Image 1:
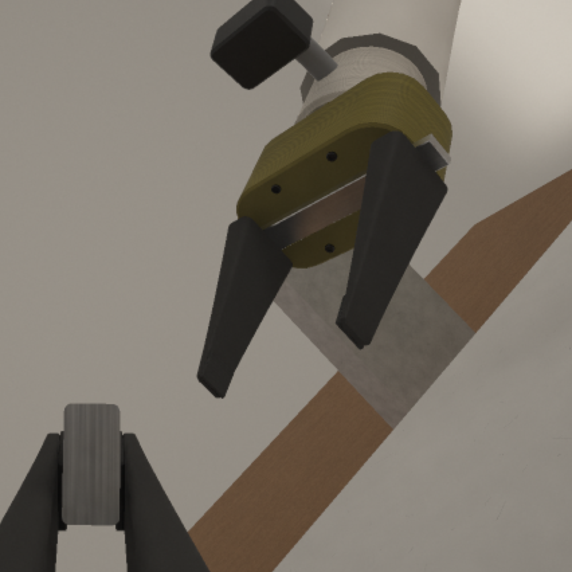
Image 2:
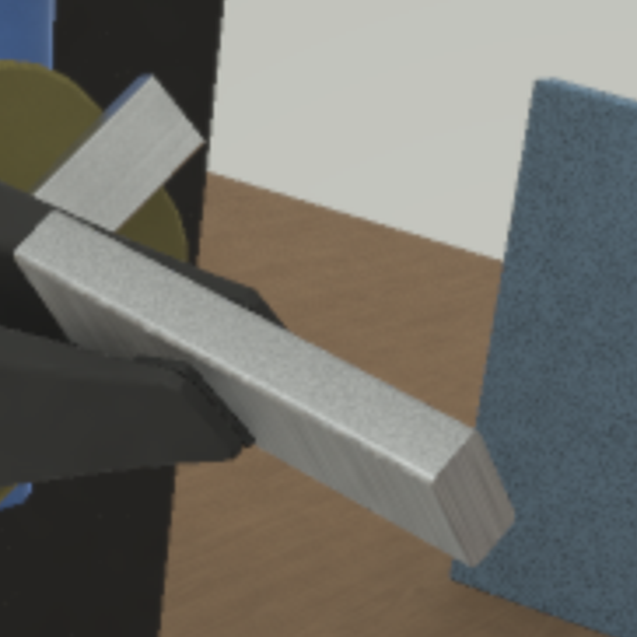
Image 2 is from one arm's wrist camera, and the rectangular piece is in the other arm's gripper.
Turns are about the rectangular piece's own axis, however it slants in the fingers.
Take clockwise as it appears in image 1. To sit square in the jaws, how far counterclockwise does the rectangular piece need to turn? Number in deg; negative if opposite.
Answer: 1
